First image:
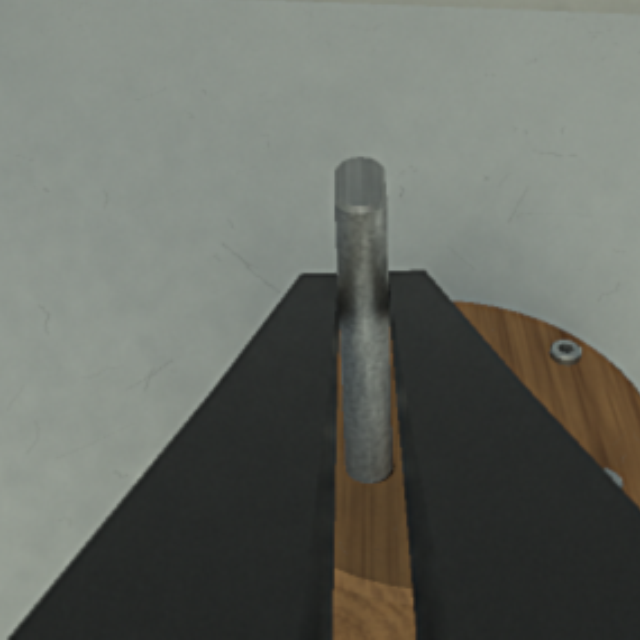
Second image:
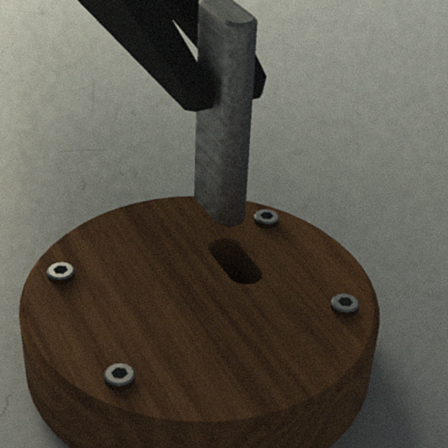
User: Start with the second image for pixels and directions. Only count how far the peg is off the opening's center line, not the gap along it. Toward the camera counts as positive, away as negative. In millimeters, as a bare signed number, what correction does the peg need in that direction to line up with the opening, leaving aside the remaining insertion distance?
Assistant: 8.6
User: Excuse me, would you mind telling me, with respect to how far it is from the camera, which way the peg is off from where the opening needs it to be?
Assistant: Too far from the camera
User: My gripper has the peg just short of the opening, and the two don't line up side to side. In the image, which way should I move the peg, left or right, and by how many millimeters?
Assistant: Right, 4.3 mm
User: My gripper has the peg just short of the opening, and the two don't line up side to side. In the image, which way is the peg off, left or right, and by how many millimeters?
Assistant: Left, 4.3 mm
